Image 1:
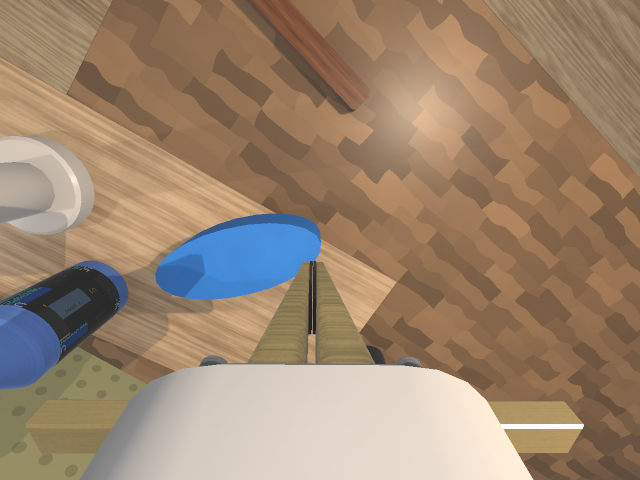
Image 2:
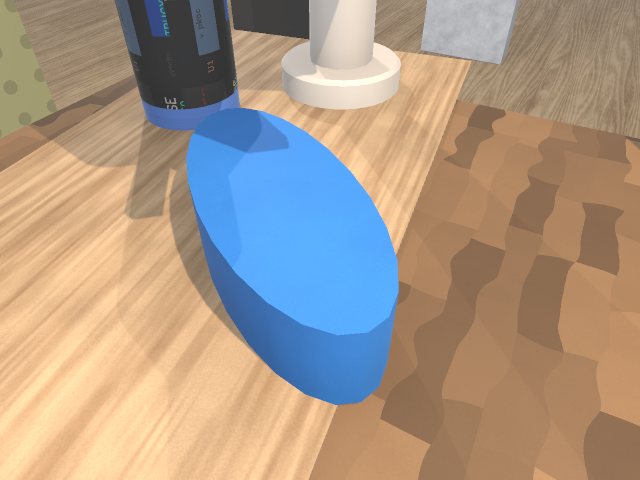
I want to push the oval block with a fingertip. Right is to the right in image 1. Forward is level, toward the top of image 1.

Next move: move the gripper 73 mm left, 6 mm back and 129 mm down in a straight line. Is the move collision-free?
Yes.
